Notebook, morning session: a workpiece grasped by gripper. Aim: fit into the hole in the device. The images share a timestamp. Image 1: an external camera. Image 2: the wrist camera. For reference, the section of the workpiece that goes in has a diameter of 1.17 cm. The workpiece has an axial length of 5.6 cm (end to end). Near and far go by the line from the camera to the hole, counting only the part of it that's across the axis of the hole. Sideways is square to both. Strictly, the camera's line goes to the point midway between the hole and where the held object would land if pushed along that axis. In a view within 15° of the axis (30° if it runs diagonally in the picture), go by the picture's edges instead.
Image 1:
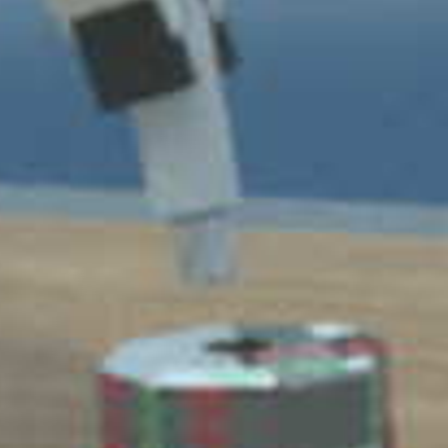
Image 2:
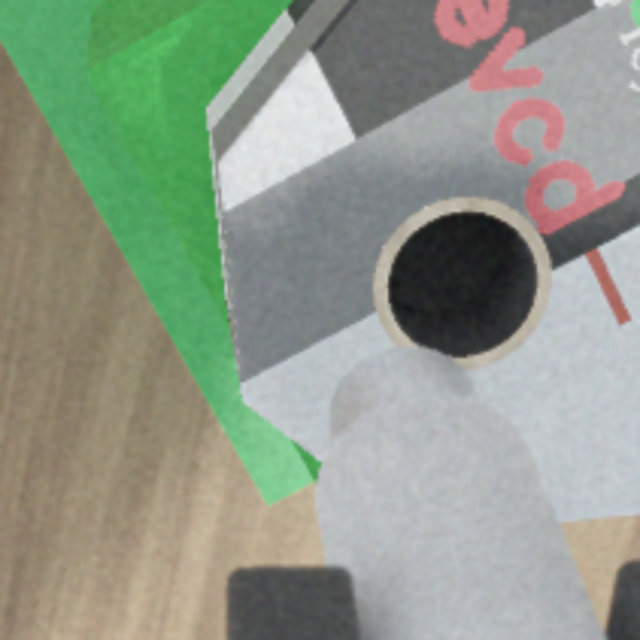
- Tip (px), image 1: [210, 283]
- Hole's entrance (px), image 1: [239, 346]
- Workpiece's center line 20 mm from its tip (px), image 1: [190, 173]
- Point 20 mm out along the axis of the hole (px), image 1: [233, 235]
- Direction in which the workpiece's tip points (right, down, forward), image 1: [0.14, 0.97, 0.20]
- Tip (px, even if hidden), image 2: [401, 406]
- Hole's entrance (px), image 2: [462, 285]
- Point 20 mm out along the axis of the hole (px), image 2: [508, 359]
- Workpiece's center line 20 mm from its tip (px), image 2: [437, 533]
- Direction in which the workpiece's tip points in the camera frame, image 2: [-0.01, -0.49, 0.87]
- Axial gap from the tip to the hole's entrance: 10.2 mm
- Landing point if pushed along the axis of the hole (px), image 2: [384, 366]
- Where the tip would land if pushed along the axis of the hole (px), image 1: [214, 338]

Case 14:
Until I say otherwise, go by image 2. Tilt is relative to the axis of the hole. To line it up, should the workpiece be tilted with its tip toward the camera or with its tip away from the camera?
Tilt it 6.2° with its tip away from the camera.

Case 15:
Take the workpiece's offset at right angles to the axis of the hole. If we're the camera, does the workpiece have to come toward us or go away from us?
toward us

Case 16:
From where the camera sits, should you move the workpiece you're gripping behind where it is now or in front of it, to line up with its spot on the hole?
In front

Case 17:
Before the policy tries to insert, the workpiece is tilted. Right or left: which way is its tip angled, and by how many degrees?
Right, 3.4 degrees

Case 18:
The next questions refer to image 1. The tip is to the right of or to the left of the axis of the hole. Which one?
Left

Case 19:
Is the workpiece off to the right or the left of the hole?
It's off to the left.
